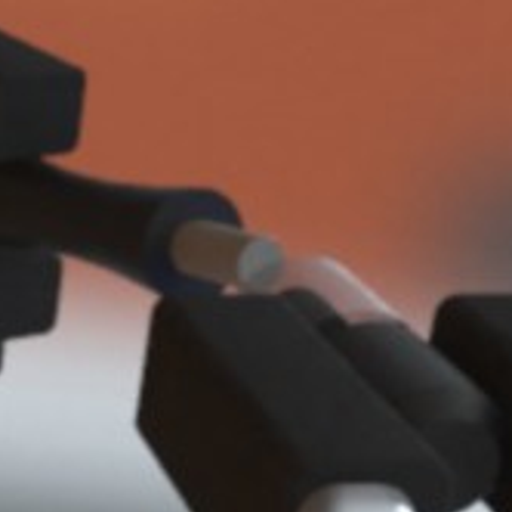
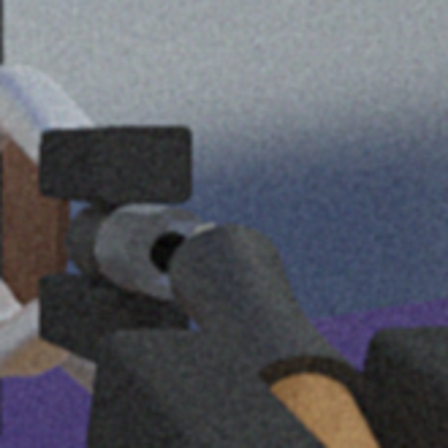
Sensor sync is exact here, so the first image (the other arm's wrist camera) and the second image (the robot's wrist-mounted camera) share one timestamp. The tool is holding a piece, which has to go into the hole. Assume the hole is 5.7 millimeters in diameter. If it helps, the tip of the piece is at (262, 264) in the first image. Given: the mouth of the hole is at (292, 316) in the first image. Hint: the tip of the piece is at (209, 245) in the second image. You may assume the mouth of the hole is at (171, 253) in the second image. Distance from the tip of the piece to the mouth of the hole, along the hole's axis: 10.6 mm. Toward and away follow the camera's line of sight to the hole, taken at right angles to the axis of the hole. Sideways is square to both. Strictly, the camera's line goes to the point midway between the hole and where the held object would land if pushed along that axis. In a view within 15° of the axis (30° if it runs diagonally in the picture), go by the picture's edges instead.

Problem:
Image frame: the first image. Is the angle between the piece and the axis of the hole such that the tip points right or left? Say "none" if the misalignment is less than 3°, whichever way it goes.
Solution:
Right

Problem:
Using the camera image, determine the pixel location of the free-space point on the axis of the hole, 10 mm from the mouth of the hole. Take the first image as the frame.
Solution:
(245, 267)

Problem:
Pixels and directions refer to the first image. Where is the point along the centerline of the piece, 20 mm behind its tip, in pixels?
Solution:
(129, 229)

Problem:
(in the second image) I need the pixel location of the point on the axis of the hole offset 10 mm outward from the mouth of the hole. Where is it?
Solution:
(206, 259)

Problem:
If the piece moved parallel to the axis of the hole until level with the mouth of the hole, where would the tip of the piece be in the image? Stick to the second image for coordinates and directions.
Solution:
(171, 239)

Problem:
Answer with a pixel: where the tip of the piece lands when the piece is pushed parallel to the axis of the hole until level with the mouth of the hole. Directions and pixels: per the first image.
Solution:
(313, 316)

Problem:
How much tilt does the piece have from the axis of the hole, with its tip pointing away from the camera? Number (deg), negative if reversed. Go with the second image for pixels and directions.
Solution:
+11
